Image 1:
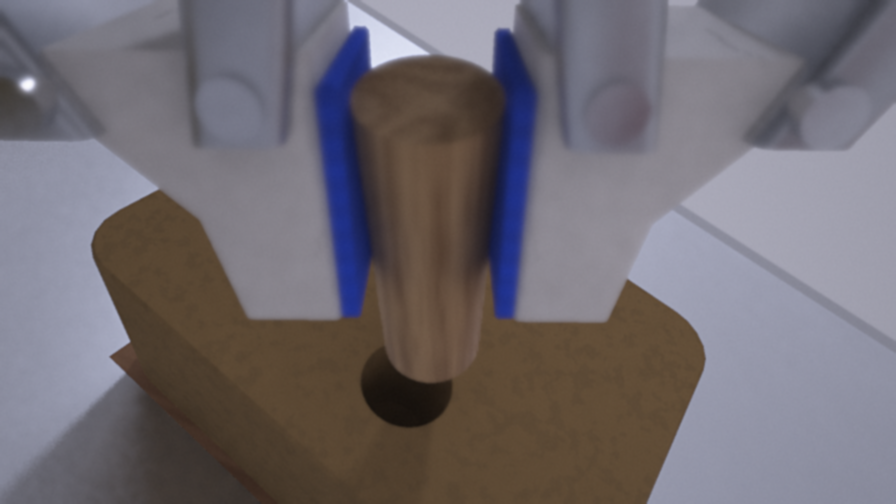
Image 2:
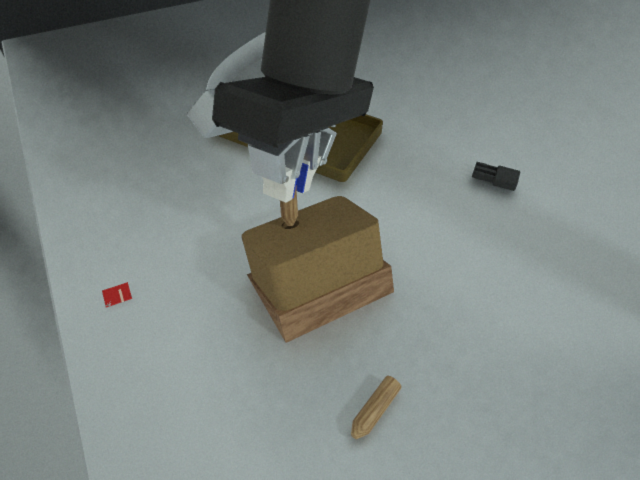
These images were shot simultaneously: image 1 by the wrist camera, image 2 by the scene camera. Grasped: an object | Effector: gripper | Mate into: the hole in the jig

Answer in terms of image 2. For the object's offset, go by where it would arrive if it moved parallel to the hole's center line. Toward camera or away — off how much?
4.1 mm toward the camera.

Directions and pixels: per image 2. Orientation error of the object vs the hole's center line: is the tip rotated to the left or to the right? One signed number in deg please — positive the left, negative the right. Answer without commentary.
8

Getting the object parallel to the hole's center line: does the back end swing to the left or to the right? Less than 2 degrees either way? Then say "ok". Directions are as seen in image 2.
Left

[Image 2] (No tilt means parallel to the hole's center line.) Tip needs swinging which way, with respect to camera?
Away from the camera.

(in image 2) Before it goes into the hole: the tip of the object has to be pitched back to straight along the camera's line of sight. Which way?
Away from the lens

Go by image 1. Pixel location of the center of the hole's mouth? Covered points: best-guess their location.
(407, 382)

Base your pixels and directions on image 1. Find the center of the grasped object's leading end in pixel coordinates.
(432, 366)

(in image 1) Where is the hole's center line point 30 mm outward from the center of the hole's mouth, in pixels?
(453, 259)

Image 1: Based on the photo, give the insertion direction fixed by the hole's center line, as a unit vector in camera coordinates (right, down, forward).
[-0.22, 0.62, 0.76]

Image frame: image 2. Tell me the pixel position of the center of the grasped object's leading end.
(290, 225)

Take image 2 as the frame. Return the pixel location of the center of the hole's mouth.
(290, 224)

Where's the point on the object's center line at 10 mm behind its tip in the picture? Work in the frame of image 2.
(289, 212)

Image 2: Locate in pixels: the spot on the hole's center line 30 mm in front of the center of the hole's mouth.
(282, 189)

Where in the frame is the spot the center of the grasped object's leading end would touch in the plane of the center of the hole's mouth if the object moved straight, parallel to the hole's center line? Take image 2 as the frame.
(290, 226)

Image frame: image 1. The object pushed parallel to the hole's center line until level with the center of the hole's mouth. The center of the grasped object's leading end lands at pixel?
(430, 371)
